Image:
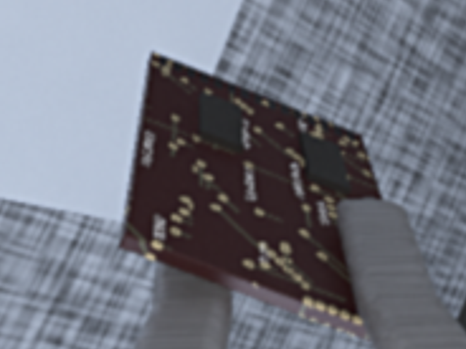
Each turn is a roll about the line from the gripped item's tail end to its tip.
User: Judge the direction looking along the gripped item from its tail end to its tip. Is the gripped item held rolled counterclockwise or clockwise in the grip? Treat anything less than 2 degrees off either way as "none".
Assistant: Clockwise
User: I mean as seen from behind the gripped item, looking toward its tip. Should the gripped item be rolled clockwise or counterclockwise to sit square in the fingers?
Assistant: Counterclockwise
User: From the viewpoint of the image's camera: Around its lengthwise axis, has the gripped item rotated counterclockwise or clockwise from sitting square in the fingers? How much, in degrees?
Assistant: 24 degrees clockwise
